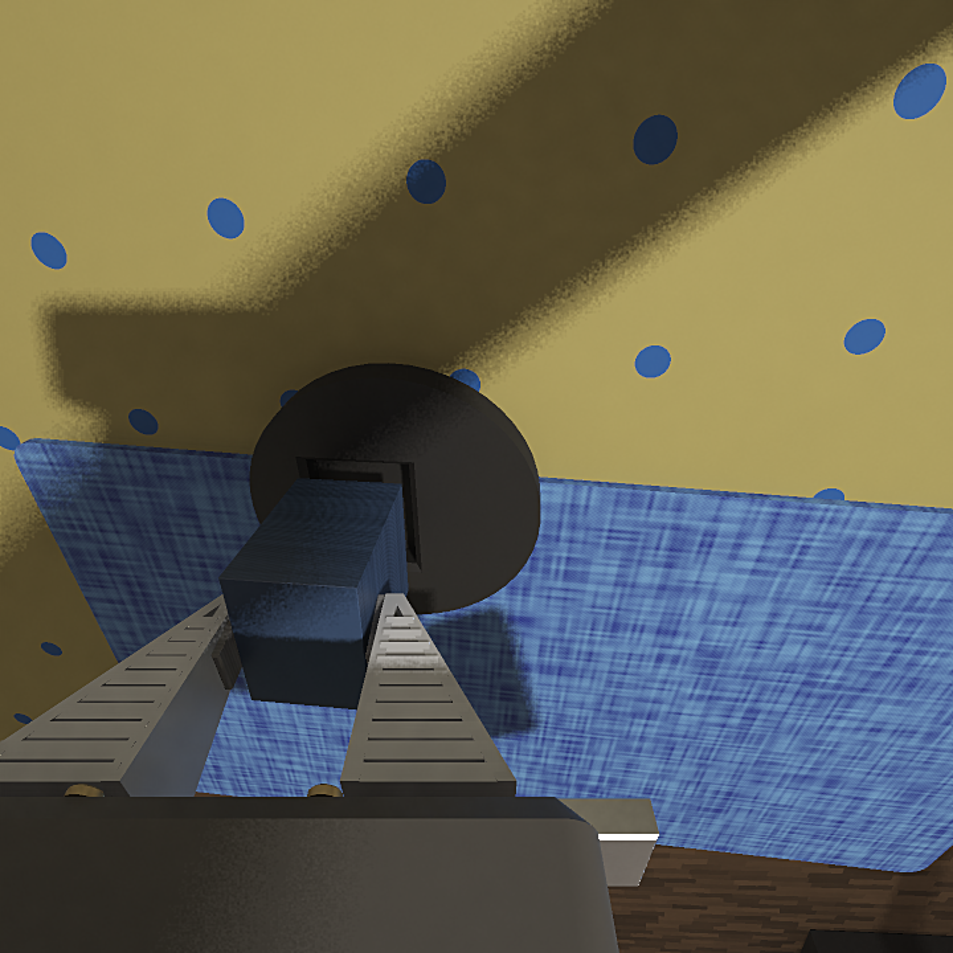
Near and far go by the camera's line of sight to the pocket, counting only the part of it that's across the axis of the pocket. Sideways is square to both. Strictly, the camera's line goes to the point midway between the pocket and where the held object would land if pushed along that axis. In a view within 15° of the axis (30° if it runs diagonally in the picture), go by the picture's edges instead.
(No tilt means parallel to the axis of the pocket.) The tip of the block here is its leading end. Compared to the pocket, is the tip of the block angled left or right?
Right.
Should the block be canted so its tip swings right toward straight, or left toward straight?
Left
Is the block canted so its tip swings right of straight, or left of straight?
Right
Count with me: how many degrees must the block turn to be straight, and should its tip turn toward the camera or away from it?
4 degrees, toward the camera.
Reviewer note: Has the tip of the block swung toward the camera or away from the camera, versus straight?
The tip has swung 4° away from the camera.
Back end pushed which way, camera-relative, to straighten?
Away from the camera.
